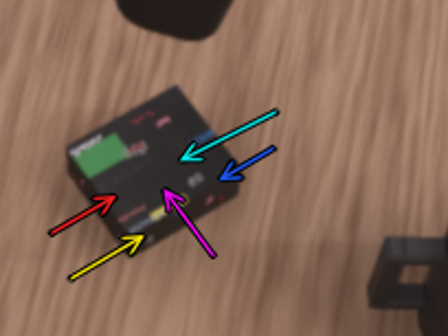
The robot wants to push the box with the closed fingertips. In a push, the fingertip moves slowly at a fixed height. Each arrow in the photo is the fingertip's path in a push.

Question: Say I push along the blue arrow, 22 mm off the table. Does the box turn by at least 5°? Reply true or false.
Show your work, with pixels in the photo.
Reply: The push goes from (273, 148) to (221, 178).
In the photo, it goes mostly left.
The center of mass is at (153, 171). Projected to the push's height, it's at (153, 164).
The push's line passes below the center of mass.
Pushing left, below the center of mass, turns it clockwise.
Answer: true
